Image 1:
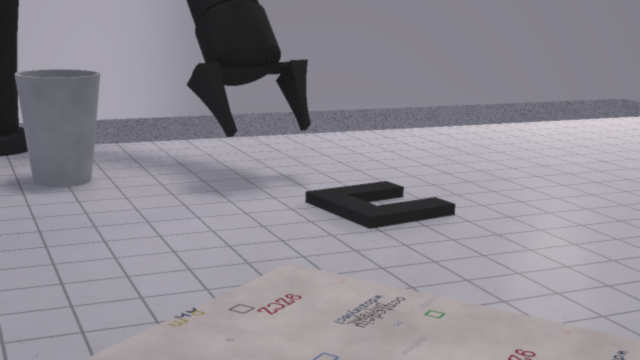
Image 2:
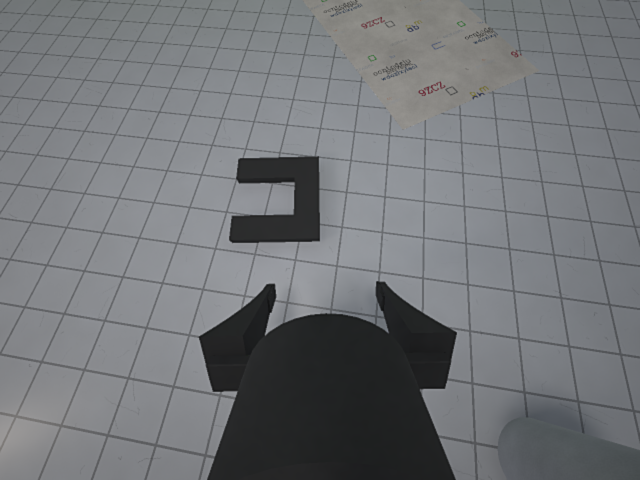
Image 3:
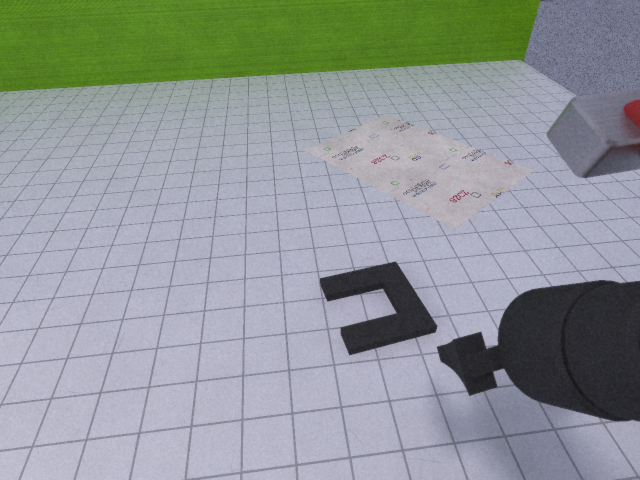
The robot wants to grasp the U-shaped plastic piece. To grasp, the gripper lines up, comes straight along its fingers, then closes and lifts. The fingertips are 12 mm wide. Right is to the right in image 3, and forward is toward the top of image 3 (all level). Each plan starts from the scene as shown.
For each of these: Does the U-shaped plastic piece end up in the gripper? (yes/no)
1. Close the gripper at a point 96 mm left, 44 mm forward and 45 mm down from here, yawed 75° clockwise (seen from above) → yes
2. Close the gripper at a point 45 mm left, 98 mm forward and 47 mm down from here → yes
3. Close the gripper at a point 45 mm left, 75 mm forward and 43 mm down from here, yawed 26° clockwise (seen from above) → no
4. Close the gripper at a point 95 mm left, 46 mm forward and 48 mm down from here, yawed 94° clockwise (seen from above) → yes
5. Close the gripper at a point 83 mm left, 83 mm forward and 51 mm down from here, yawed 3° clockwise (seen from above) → no
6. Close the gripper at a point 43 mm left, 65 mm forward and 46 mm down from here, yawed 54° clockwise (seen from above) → no
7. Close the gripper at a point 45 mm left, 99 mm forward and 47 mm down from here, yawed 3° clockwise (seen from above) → yes
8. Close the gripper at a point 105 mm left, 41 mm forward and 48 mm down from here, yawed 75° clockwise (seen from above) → yes
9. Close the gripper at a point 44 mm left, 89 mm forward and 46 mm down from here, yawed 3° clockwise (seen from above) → yes
